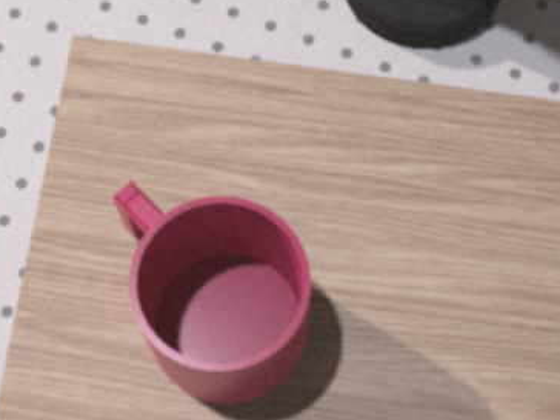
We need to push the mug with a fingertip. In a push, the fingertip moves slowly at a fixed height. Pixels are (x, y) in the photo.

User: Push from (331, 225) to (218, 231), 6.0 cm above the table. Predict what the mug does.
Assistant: It slides, and turns counterclockwise by about 25° (seen from above).
